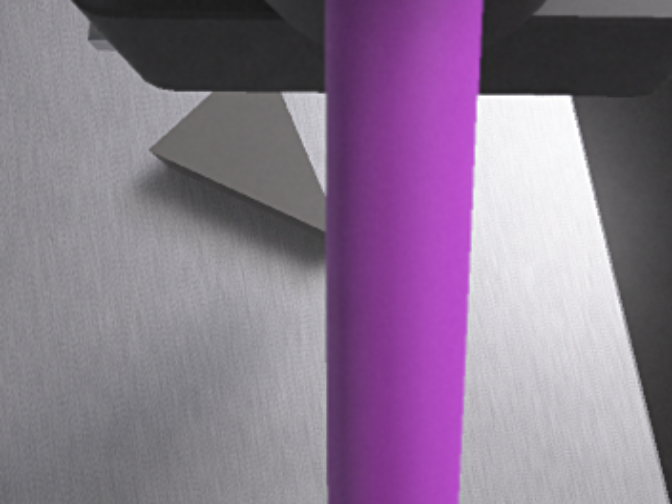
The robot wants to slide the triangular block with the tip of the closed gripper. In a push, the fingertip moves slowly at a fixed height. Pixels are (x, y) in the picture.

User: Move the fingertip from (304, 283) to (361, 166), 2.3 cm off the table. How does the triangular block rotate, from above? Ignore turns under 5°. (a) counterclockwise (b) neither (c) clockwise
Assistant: a
